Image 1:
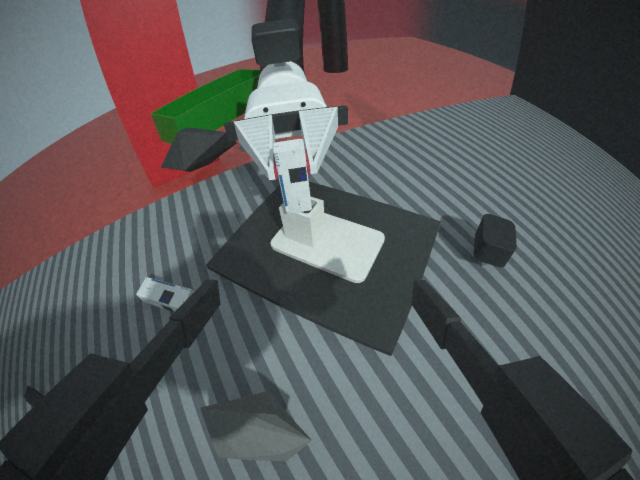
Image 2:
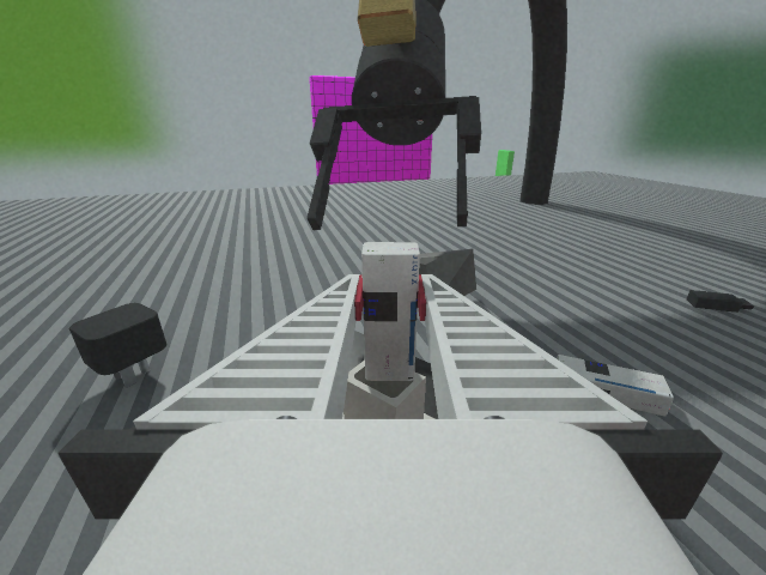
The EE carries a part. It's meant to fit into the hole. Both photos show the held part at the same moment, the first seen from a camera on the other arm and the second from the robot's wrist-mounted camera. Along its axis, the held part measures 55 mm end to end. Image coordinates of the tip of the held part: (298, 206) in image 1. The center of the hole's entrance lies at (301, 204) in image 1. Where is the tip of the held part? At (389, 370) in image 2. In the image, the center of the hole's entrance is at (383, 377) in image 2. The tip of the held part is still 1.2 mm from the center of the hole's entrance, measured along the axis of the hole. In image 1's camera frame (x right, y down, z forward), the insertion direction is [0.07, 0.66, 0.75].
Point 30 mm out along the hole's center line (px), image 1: (296, 173)
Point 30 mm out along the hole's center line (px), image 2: (383, 315)
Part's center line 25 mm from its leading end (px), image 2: (390, 319)
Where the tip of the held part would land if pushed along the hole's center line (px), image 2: (389, 372)
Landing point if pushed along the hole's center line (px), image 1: (298, 207)
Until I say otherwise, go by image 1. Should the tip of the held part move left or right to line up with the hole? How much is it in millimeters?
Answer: 2.5 mm right
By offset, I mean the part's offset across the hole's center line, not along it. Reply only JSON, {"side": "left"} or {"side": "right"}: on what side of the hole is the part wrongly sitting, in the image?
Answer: {"side": "left"}
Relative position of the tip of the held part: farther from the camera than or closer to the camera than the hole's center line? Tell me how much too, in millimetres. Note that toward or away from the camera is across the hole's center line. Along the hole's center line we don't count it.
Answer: 3.3 mm closer
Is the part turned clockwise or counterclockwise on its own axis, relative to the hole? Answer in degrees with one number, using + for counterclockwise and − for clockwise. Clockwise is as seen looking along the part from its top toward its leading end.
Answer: +37
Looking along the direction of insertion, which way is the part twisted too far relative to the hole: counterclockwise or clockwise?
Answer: counterclockwise
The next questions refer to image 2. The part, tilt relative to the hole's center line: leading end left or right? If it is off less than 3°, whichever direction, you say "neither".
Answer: neither
